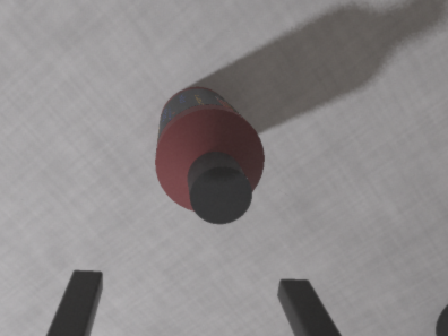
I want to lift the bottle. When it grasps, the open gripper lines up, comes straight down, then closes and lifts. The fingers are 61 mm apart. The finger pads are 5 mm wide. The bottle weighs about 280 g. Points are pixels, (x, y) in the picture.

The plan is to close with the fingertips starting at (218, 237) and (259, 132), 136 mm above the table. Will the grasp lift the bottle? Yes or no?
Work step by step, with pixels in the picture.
Way in: clear.
The fingers overlap it by 26 mm from their tips.
They meet a corner or a slope.
That's too steep for friction to hold.
Answer: No
